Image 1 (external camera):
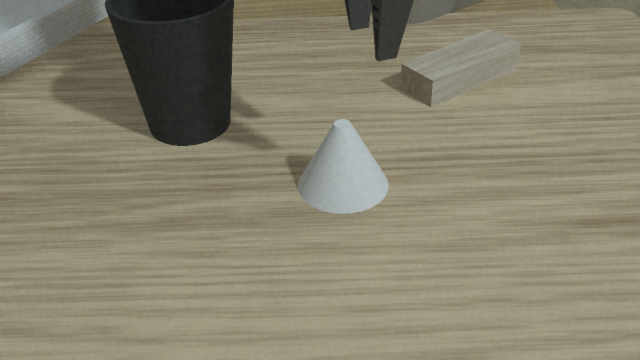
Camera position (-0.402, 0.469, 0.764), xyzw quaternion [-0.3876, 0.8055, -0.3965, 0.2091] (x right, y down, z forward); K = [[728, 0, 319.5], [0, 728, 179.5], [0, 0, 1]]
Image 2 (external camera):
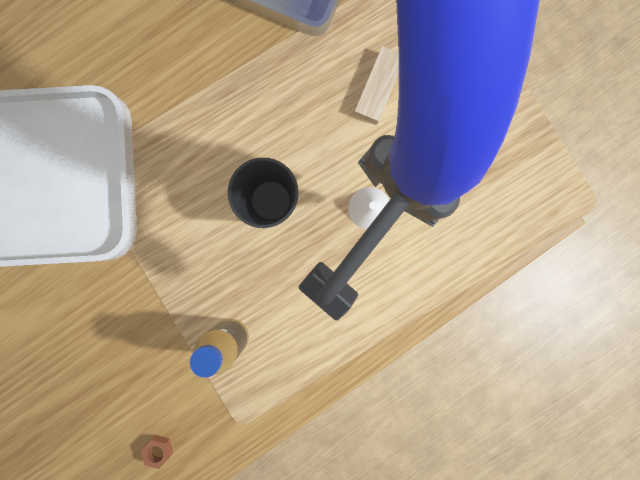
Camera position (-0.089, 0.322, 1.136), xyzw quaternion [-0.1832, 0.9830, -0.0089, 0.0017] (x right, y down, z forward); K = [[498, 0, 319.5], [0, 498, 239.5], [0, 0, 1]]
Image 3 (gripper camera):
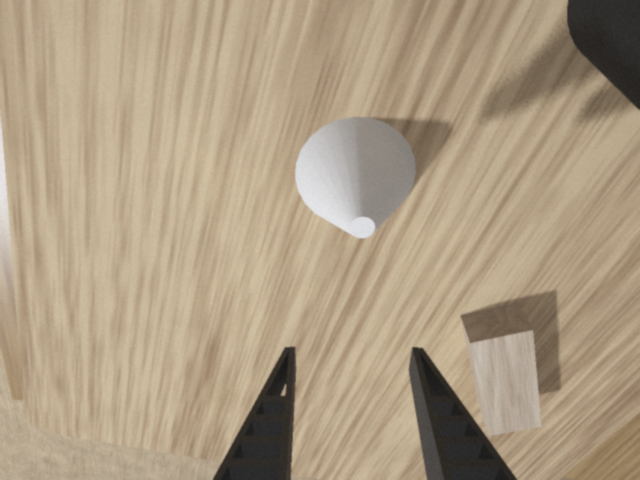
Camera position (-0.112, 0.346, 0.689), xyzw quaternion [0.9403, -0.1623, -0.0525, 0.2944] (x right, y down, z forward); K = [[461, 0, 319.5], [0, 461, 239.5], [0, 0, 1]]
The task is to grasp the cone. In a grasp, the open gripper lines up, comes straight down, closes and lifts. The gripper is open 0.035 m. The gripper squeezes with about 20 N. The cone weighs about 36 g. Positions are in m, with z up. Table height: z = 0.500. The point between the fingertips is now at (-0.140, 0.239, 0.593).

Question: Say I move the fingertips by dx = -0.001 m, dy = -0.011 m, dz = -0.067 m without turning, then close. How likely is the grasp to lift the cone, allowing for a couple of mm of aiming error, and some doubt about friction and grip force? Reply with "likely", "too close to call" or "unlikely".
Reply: unlikely

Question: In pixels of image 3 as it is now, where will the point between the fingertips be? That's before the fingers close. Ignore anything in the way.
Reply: (349, 255)

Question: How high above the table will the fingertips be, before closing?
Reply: 0.026 m

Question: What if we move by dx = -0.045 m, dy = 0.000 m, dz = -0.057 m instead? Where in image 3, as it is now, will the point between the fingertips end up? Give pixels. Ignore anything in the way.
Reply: (245, 277)

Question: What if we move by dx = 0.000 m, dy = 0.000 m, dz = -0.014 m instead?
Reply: (350, 325)
